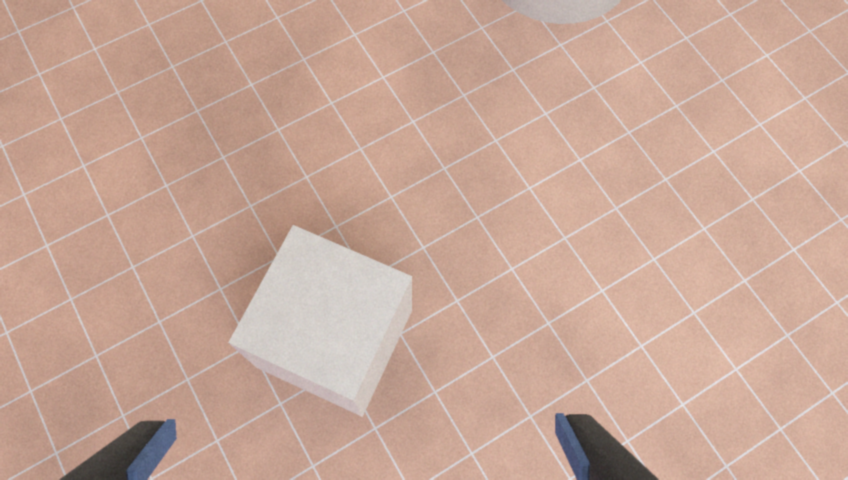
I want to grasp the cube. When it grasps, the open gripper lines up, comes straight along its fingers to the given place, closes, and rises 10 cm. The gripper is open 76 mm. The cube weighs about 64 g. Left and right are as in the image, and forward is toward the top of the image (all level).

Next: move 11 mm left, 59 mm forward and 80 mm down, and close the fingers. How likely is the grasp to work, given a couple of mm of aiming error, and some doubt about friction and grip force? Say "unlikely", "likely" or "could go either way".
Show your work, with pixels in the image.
Open fingertips: [239, 268] and [467, 266]
Their height above the table: 25 mm
Way in: clear.
The fingers overlap it by 20 mm from their tips.
Width at the pads: 46 mm
Once gripped, the pads press on it about 15° from head-on.
Weight: about 64 g
Center of mass: [329, 324]
The pads can hold that.
Answer: likely
